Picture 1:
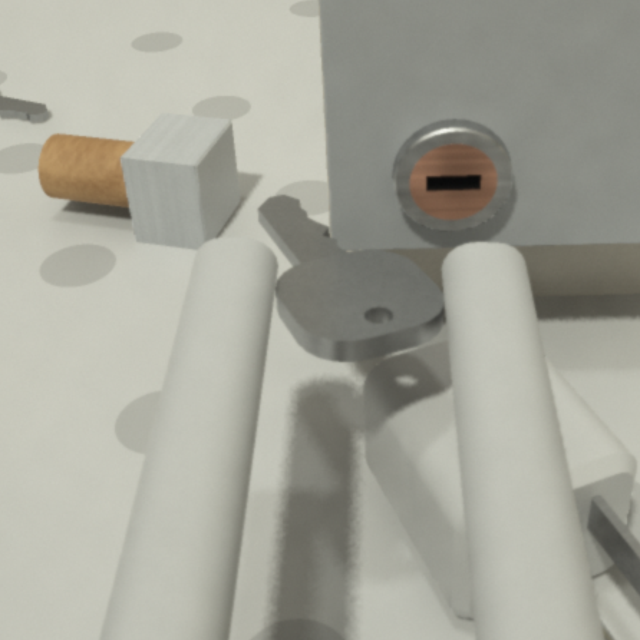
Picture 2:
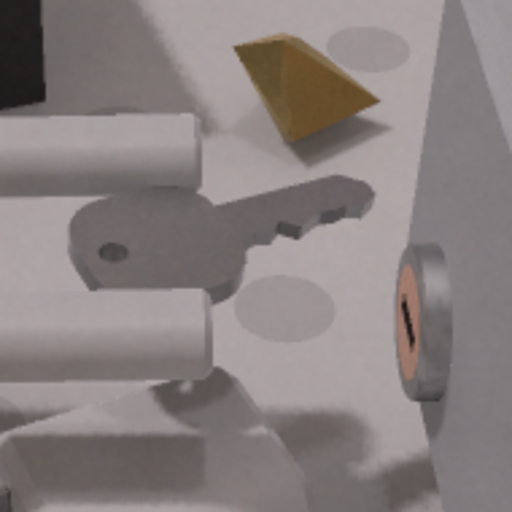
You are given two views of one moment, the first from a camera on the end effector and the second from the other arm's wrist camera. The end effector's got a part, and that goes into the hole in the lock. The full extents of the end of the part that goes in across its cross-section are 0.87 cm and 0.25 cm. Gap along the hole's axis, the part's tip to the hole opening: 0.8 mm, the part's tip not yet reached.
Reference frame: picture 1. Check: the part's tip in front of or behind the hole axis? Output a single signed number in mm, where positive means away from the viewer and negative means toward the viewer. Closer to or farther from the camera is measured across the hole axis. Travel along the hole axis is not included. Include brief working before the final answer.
Picture 1: leading end at [276, 202], hole at [453, 182]
Picture 2: leading end at [369, 194], hole at [408, 322]
Let g be the gap along the axis, d the offset away from picture 1's camera, and s the offset to the right in picture 1
s ≈ -29.7 mm
In picture 1 it looks -1.9 mm out along the axis: 0.51 g + 0.85 d + 0.15 s = -1.9
In picture 2 it looks 5.2 mm out along the axis: 0.98 g + 0.13 d - 0.14 s = 5.2
Solving: g = 0.7 mm, d = 2.6 mm
=> 2.6

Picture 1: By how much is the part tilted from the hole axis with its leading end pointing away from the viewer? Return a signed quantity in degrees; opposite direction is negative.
3

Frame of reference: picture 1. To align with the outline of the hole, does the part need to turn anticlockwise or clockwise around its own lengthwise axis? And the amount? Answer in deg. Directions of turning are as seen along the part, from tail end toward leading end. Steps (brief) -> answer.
Across its leading end, its midline runs from [269, 203] to [283, 200]
Matched to the hole, that would run from [269, 204] to [283, 200]
So it's rolled about 2° clockwise
=> anticlockwise, 2 deg
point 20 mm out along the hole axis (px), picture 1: [464, 249]
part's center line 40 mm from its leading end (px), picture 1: [378, 325]
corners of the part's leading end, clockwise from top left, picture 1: [268, 197], [283, 194], [284, 207], [269, 210]
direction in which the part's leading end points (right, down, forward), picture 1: [-0.41, -0.48, 0.78]
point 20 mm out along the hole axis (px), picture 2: [251, 325]
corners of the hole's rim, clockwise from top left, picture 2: [404, 290], [415, 338], [412, 355], [401, 307]
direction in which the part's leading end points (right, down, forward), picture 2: [0.91, -0.26, 0.33]
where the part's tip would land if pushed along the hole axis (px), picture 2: [374, 194]
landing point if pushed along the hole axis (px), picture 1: [276, 200]

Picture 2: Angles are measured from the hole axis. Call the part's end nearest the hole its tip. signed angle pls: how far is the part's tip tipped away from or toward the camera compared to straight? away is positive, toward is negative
+21°

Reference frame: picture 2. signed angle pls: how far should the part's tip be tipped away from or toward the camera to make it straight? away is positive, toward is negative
-21°
